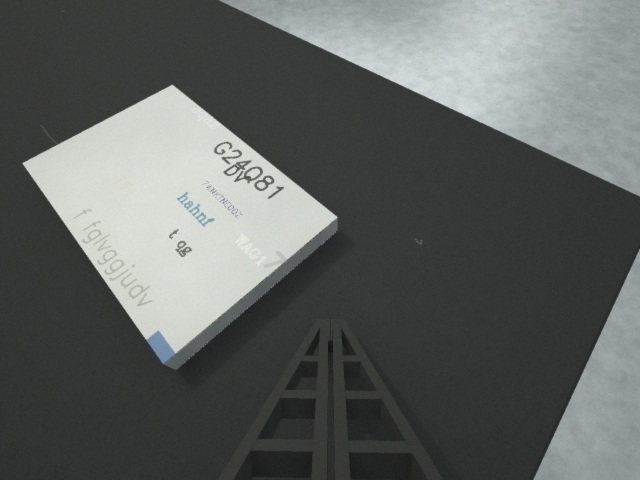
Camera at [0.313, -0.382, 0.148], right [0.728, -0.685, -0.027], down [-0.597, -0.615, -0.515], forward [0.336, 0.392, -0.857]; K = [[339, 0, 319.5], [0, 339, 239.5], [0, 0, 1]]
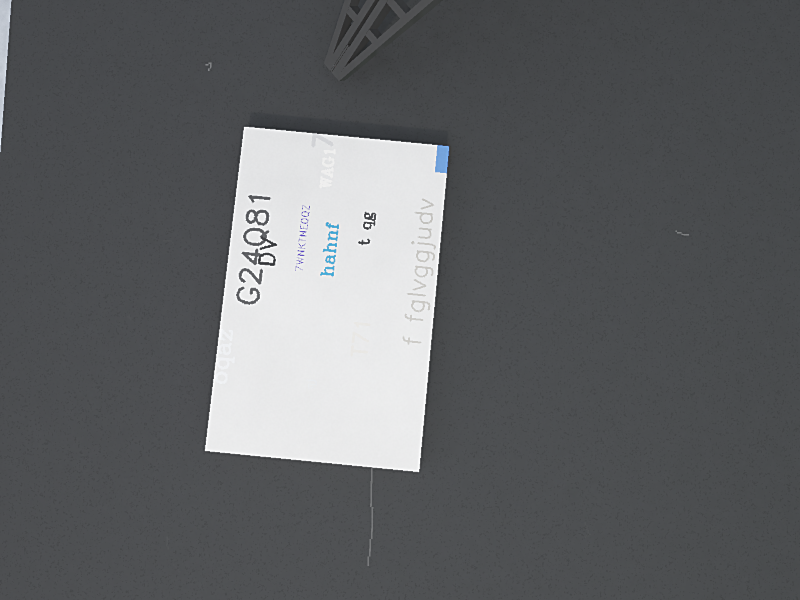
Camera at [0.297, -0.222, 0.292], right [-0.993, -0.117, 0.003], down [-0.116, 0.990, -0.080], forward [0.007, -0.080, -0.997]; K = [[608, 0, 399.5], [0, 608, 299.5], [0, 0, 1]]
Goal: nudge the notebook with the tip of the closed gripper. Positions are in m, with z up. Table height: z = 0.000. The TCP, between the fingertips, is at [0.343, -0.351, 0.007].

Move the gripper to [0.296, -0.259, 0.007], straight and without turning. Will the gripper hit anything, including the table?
Yes

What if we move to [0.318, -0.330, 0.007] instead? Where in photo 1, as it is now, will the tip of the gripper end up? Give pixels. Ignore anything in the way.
[252, 329]
